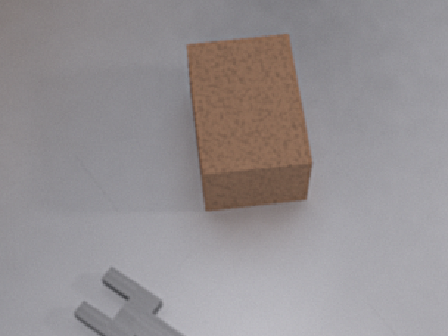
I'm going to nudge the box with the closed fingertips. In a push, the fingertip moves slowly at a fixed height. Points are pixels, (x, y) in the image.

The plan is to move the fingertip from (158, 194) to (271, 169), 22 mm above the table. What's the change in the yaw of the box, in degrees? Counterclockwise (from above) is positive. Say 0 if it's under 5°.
25
